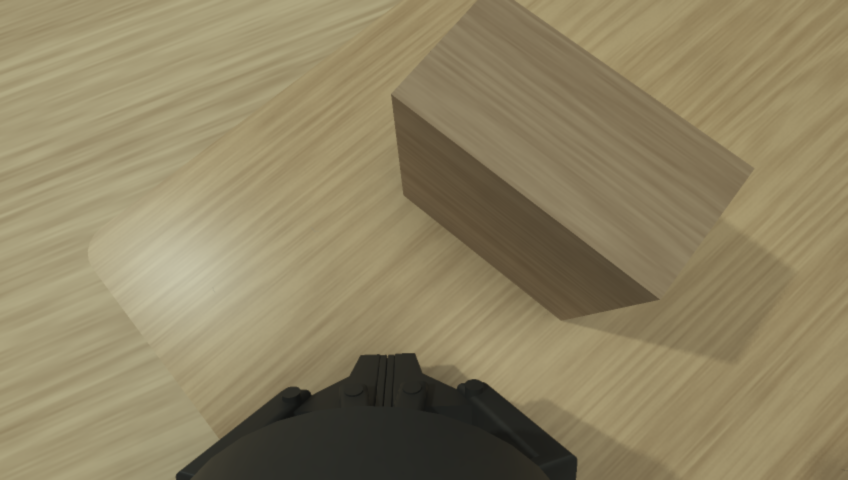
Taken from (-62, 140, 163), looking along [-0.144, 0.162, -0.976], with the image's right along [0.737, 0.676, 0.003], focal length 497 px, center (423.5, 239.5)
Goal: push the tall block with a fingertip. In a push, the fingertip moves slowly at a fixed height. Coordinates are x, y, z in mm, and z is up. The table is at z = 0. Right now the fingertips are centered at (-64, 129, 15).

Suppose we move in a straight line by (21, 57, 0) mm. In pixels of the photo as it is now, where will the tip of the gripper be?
(571, 278)

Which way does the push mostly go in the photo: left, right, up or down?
right

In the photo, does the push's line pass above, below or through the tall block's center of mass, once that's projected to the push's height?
Below it

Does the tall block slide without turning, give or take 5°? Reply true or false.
false

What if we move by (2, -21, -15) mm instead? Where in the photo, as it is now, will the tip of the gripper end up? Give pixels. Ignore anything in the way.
(352, 429)

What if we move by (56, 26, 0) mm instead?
(598, 443)
